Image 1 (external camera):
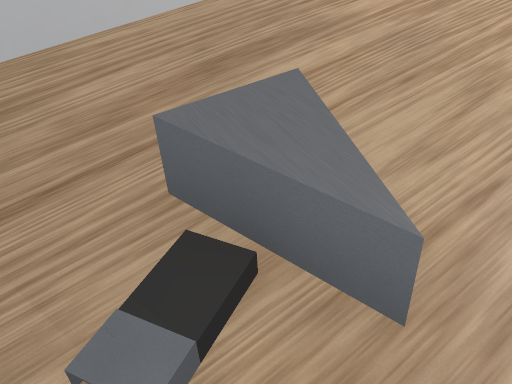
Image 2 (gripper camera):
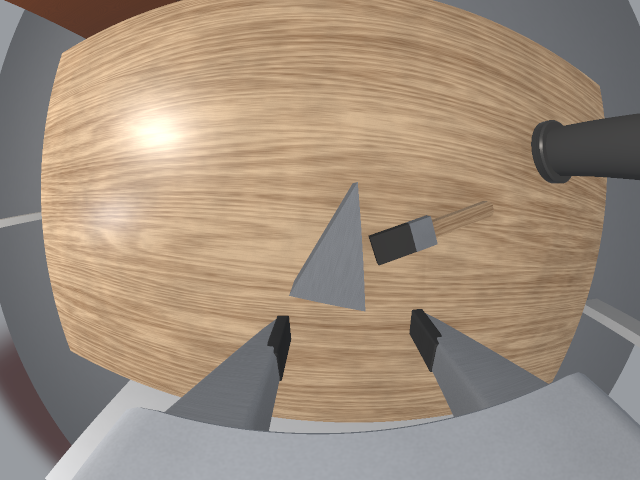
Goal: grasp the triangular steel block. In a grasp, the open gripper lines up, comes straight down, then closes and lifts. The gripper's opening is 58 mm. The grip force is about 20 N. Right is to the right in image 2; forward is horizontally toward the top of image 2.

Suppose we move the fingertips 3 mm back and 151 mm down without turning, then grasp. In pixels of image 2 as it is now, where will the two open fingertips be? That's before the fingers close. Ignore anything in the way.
(309, 255) and (365, 253)

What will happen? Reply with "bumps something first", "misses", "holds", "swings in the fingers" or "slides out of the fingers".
bumps something first

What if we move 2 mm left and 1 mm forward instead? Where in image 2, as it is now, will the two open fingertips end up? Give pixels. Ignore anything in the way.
(286, 326) and (407, 320)

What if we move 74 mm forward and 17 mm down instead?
(291, 168) and (409, 166)
